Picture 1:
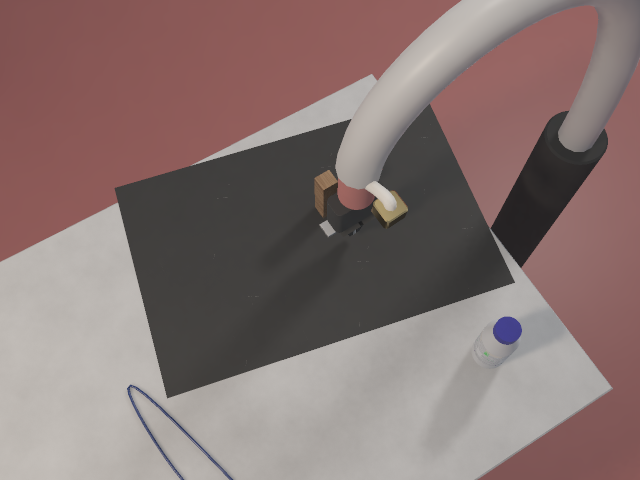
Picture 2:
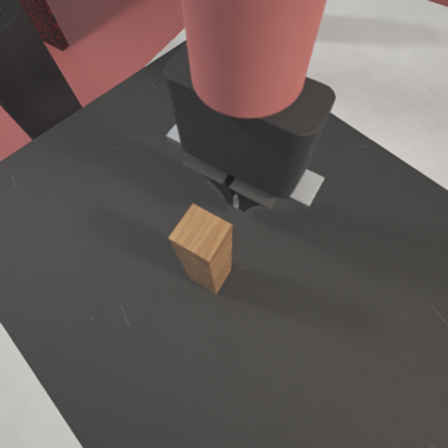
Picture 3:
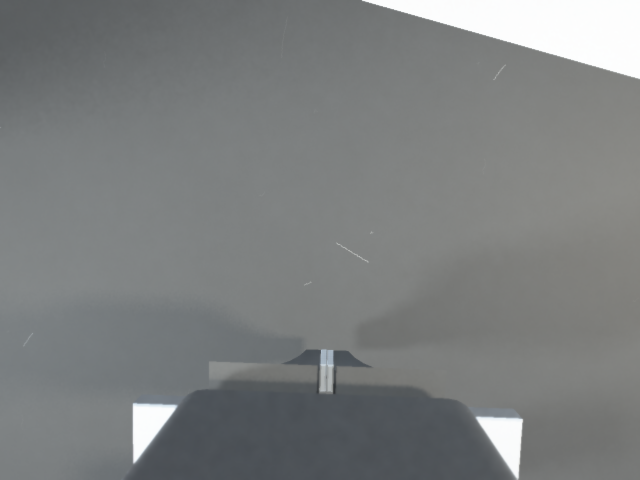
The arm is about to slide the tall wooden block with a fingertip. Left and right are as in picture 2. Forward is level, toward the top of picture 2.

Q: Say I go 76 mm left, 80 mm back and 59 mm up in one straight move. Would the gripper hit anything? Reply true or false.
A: true
